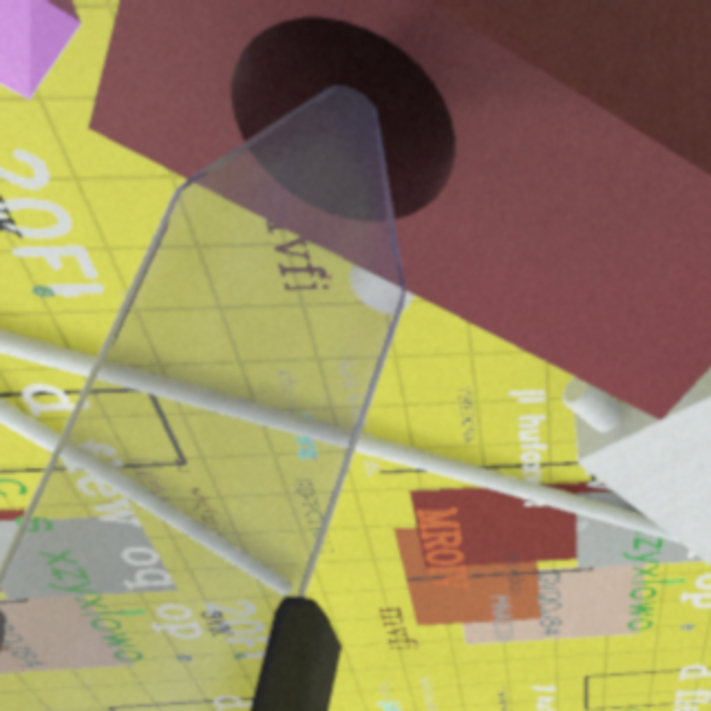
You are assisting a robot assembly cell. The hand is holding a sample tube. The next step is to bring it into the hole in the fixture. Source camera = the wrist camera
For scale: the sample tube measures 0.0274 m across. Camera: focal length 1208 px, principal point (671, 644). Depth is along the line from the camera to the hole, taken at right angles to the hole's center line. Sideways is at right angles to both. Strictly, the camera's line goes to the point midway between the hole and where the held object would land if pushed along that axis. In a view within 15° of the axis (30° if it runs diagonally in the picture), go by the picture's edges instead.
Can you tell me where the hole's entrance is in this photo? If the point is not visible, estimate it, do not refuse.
(345, 127)

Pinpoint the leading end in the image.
(349, 109)

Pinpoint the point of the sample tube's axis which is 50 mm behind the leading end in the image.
(217, 441)

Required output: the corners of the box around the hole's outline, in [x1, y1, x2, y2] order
[231, 17, 455, 221]

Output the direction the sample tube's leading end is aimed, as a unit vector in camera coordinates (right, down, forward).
[0.18, -0.90, 0.41]

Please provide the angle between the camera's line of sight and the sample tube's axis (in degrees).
48°

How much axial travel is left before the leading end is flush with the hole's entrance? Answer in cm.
0.3 cm

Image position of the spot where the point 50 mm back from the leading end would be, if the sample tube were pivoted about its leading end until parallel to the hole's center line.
(238, 394)

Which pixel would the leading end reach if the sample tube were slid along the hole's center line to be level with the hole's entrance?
(355, 95)

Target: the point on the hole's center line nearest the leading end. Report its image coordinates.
(339, 140)

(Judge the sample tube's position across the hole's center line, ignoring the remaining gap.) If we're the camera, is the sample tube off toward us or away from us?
toward us

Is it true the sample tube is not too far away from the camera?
Yes

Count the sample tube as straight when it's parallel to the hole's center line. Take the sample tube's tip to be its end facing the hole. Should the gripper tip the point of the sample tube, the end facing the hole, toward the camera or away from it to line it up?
Away from it

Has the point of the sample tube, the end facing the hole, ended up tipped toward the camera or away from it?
Toward the camera
